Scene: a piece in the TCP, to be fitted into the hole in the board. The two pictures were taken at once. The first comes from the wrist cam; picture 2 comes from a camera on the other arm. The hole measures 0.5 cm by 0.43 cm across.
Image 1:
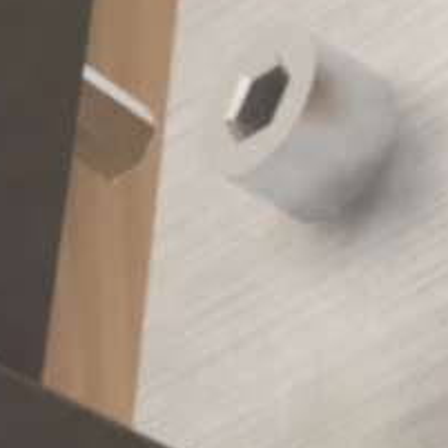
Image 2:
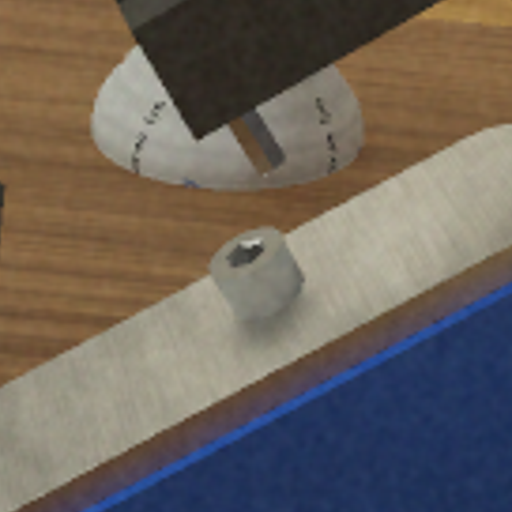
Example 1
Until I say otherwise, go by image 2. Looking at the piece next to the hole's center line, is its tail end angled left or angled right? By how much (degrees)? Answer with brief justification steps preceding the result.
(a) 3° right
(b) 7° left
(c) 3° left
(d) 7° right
Tip at x=272, y=165
10 mm back along its center line: x=231, y=100
If it were straight, that would be at x=236, y=100
The difference has a component of 4.7 px left
At about 8.27 px/mm, that's 4.7 / 8.27 = 0.6 mm
Its tail end leans asin(0.6 / 10) = 3° that way, so its tip points right
Answer: c
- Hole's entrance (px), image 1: x=256, y=98
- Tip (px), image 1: x=132, y=147
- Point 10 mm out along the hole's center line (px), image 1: x=125, y=23
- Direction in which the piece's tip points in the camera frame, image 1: [0.63, 0.53, 0.57]
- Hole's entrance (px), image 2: x=245, y=253
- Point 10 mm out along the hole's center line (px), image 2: x=209, y=190
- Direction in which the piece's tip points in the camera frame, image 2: [0.48, 0.74, 0.47]
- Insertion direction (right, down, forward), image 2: [0.41, 0.74, 0.53]
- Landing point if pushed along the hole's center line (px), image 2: x=302, y=221
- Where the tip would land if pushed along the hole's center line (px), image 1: x=251, y=212
